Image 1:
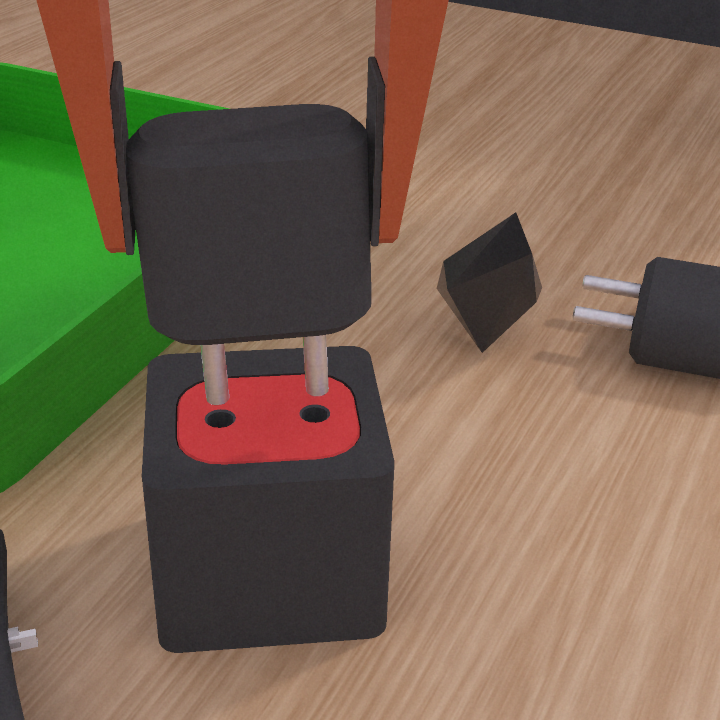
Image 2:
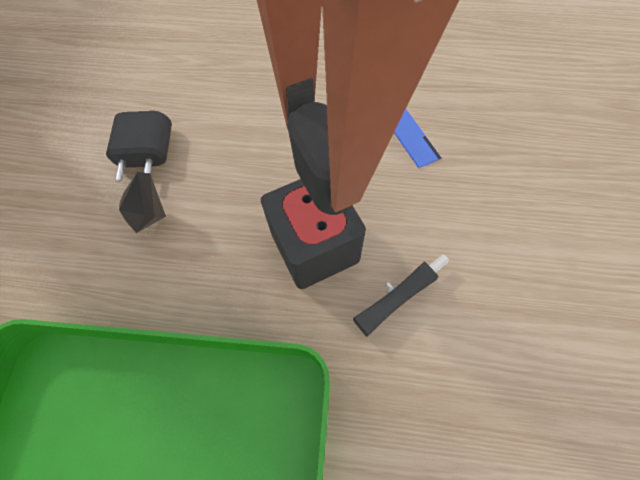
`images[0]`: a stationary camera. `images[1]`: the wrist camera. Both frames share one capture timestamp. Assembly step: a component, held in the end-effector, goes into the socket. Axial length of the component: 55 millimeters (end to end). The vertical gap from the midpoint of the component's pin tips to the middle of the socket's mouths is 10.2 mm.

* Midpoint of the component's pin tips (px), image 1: (268, 396)
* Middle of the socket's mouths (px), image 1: (267, 415)
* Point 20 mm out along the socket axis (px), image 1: (265, 332)
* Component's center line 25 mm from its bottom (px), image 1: (258, 280)
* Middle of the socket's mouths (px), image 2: (314, 212)
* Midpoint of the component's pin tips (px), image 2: (326, 197)
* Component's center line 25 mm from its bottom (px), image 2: (324, 173)
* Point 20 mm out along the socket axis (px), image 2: (312, 193)
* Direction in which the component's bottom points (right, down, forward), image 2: [0.04, 0.36, 0.93]
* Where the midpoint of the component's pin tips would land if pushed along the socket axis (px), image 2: (326, 206)
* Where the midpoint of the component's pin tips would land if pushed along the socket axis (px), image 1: (269, 438)
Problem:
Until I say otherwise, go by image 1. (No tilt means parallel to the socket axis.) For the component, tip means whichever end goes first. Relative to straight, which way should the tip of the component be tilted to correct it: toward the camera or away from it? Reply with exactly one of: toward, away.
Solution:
away
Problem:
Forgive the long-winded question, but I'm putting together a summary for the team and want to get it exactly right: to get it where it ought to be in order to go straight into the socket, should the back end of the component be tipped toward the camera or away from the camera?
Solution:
Toward
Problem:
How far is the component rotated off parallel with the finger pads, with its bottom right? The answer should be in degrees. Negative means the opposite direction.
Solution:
3
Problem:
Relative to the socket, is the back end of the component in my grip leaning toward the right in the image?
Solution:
No
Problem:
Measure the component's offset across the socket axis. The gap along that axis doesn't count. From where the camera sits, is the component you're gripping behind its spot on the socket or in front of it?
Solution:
In front
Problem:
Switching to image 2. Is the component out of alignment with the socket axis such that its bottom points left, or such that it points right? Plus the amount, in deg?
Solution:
1 degree right
